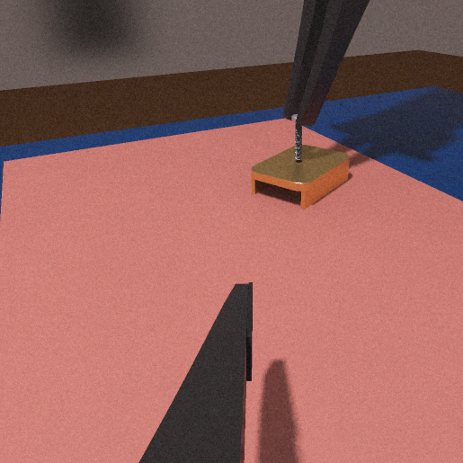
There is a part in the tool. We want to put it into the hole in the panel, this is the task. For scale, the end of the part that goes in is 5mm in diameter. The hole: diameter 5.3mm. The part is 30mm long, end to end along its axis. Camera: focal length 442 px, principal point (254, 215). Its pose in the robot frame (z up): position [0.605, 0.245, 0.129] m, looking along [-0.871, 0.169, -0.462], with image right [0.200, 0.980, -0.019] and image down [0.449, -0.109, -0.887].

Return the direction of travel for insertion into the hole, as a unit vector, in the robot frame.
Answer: [0.00, 0.00, -1.00]
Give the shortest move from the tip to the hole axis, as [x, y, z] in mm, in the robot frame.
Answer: [-0.6, 0.7, 0.0]
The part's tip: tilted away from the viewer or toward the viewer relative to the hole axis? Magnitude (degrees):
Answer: 1.0° toward
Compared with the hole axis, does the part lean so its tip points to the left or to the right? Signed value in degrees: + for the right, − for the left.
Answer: 0.7
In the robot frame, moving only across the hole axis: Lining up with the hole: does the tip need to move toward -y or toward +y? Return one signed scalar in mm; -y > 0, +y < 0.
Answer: -0.7
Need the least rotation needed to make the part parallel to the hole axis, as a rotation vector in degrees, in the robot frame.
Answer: [0, 1, 0]
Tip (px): (298, 159)
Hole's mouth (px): (298, 161)
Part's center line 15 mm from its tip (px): (298, 138)
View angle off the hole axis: 69.4°
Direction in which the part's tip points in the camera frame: [0.03, 0.89, 0.45]
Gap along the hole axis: 1.9 mm
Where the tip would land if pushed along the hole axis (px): (298, 161)
